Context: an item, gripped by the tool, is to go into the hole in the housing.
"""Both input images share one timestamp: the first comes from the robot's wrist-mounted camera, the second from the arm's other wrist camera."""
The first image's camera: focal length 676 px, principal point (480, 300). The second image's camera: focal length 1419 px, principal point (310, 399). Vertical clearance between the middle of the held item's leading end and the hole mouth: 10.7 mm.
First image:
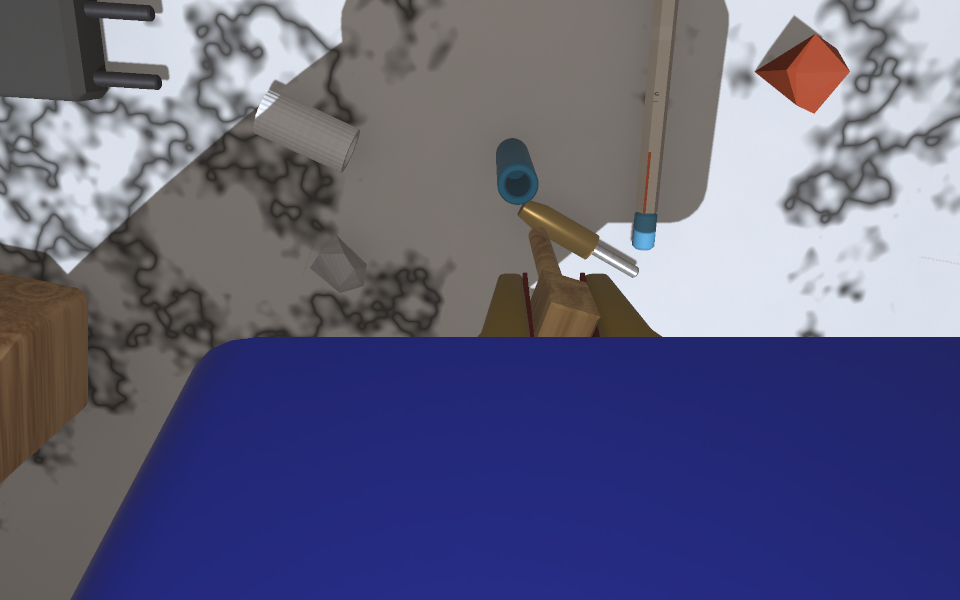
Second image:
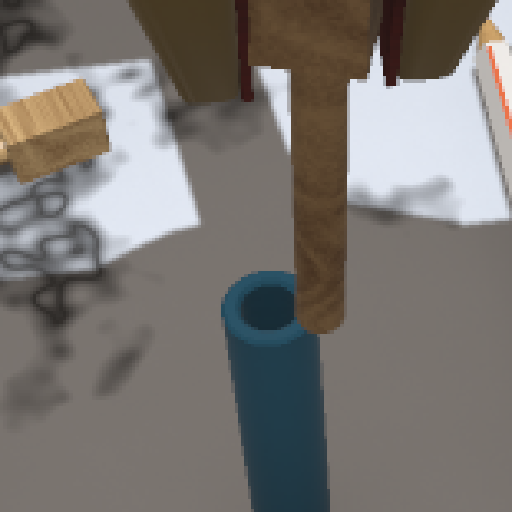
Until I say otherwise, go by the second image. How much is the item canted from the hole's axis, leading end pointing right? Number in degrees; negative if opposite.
-2
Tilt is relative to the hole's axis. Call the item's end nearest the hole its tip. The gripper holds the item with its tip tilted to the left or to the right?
The tip is tilted to the left.
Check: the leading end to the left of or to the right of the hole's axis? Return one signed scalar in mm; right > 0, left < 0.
5.2
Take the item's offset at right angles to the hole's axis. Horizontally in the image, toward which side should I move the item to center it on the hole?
The left.
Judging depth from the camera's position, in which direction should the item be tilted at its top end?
Away from the camera's position
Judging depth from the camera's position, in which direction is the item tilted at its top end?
Toward the camera's position
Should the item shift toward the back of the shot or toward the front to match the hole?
Toward the back
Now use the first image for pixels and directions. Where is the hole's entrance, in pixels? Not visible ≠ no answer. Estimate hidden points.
(517, 184)
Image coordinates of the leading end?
(538, 235)
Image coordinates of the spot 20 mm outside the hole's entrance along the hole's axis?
(521, 202)
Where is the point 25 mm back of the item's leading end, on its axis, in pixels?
(549, 273)
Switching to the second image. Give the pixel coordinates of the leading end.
(320, 313)
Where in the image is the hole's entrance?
(269, 305)
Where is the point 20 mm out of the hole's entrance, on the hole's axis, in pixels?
(255, 177)
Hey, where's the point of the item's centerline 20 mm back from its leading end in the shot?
(319, 179)
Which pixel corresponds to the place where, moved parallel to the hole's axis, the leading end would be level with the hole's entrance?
(324, 376)
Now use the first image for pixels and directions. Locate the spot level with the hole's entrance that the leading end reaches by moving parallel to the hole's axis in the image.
(535, 224)
